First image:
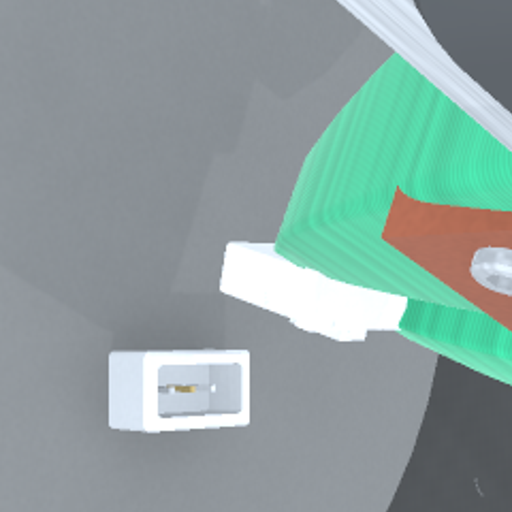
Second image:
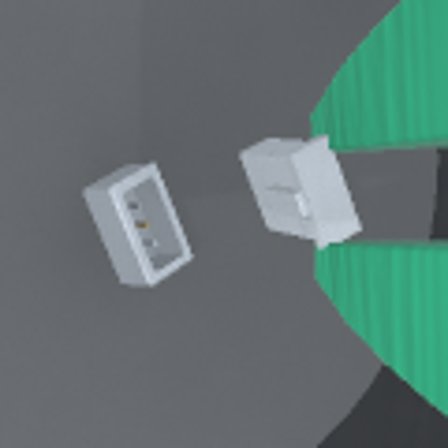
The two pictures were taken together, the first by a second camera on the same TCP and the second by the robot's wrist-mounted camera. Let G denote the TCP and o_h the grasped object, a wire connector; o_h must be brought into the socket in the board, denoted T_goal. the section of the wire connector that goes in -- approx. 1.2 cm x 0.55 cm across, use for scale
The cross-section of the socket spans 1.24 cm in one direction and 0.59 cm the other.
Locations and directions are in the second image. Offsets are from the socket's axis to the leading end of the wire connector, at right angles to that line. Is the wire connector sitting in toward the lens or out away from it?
out
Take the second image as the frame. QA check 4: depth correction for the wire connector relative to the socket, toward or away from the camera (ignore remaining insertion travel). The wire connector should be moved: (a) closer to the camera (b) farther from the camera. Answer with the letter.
a
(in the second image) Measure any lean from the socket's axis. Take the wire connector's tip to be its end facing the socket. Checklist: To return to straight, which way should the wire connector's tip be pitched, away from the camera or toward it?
The tip should be pitched 13° toward the camera.
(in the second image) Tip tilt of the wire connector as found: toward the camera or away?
As found, the tip is tilted 13° away from the camera.
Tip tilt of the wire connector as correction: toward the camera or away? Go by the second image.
As correction, the tip should be tilted 13° toward the camera.
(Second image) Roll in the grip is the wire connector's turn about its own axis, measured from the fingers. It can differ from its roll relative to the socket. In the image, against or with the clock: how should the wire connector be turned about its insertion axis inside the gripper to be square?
with the clock
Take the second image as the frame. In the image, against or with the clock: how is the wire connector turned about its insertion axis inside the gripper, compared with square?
against the clock
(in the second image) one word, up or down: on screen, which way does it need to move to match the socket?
down
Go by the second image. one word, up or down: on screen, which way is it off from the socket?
up
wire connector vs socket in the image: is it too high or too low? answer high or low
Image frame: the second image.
high
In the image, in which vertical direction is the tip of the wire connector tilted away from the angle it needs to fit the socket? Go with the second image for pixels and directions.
Up
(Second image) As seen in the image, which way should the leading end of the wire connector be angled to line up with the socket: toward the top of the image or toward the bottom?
bottom
